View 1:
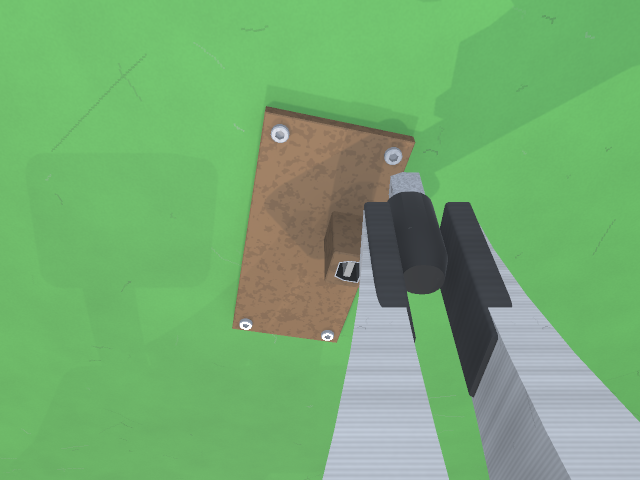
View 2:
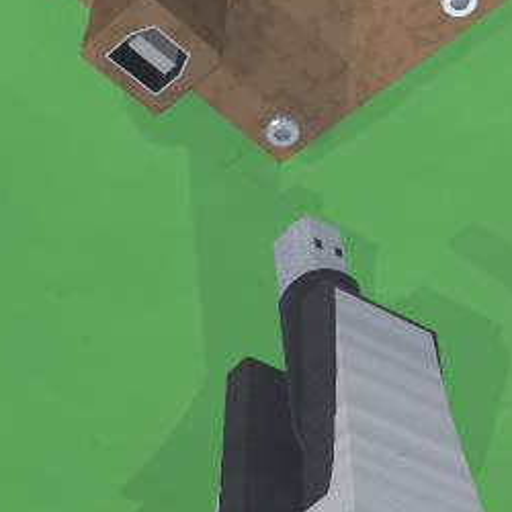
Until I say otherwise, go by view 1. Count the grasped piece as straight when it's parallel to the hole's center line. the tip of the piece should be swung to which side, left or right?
left
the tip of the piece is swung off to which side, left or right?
right
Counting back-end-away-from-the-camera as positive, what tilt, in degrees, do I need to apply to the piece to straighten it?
5 degrees
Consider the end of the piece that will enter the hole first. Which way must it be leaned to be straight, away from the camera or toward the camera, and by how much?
Toward the camera, 5°
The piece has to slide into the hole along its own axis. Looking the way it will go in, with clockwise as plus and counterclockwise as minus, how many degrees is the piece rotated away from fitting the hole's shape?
-12°
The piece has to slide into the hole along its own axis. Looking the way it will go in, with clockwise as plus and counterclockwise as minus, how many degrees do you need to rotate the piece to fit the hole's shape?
+12°
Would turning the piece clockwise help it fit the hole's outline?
Yes.
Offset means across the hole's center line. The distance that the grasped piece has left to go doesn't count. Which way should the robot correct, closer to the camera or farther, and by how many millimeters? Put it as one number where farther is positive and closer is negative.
+30.8 mm
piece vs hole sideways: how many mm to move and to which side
19.1 mm, left
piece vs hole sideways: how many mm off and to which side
19.1 mm, right
